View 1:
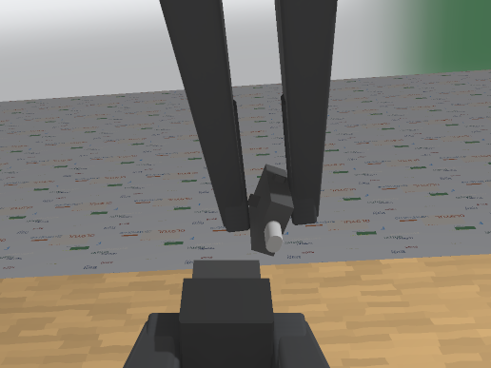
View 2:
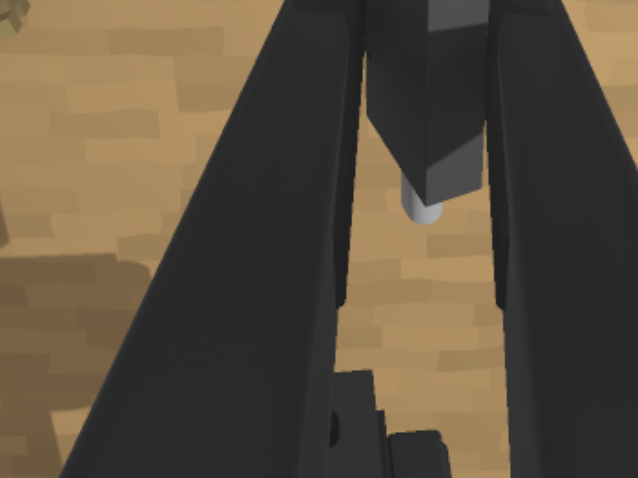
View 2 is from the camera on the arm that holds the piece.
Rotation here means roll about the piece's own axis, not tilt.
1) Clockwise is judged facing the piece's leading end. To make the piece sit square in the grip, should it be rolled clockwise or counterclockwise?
Counterclockwise

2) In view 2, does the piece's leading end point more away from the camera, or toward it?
Away
